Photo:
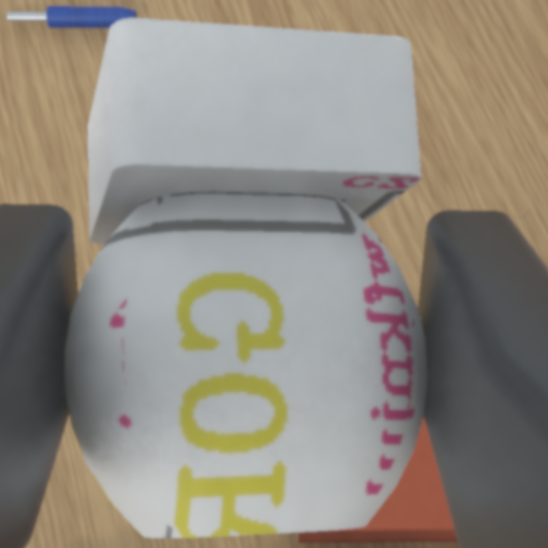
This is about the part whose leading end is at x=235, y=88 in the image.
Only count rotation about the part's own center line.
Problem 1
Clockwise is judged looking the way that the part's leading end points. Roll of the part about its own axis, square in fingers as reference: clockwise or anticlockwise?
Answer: Clockwise

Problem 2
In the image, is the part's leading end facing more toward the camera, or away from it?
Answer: Away
